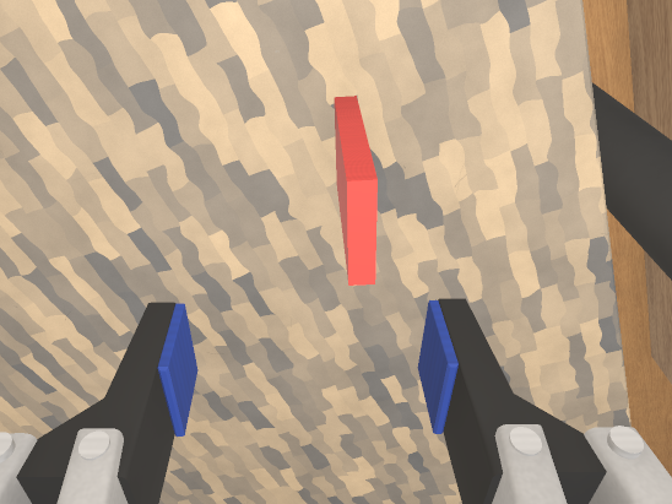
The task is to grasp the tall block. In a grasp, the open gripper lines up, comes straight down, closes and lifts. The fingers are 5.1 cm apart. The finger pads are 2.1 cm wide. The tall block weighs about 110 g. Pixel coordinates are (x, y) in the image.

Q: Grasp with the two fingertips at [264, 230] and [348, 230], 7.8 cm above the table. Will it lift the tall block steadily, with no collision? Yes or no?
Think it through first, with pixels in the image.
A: Way in: a finger hits the tall block at [355, 251].
Answer: No
